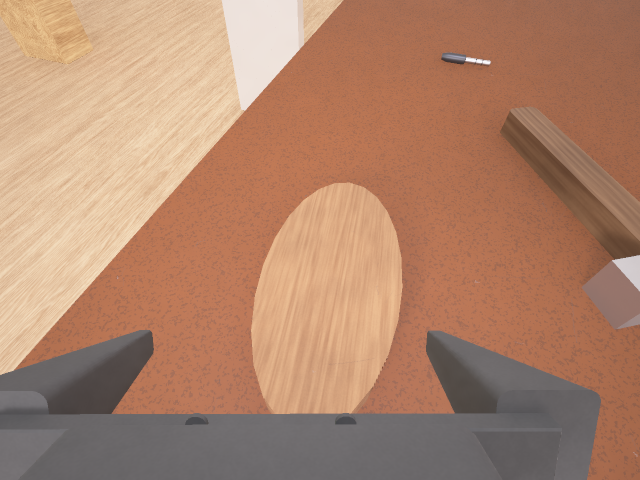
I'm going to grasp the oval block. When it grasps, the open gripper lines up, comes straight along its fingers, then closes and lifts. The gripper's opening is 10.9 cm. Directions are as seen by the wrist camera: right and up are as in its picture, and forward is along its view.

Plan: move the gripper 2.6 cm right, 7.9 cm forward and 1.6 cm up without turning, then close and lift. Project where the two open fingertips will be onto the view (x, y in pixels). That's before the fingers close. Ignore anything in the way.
(255, 278) and (430, 279)

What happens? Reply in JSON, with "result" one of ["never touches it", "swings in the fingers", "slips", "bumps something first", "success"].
{"result": "success"}
